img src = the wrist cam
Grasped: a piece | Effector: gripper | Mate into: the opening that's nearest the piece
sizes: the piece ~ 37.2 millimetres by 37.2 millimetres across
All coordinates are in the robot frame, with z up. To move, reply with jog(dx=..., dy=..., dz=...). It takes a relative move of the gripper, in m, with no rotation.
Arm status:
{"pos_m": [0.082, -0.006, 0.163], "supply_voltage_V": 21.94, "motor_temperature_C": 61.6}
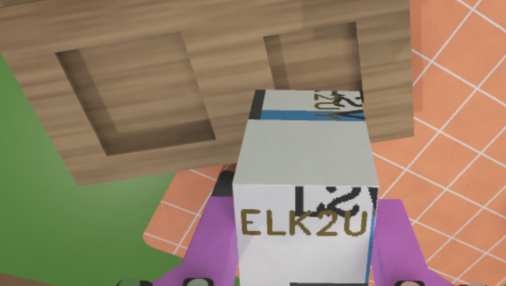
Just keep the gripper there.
jog(dx=0.000, dy=0.000, dz=0.000)
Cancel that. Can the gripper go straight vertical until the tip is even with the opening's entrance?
jog(dx=0.000, dy=0.000, dz=-0.043)
